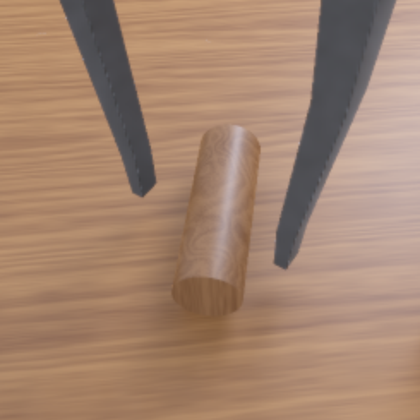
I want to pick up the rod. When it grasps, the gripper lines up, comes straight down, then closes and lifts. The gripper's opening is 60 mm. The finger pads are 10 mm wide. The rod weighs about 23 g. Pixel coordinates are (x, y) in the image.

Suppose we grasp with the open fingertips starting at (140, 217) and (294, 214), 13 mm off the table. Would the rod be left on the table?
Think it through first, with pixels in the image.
Way in: clear.
The fingers overlap it by 13 mm from their tips.
Width at the pads: 26 mm
Once gripped, the pads press on it about 10° from head-on.
Weight: about 23 g
Center of mass: (219, 216), 0 mm horizontally from the middle of where it's gripped
The pads can hold that.
Answer: No.
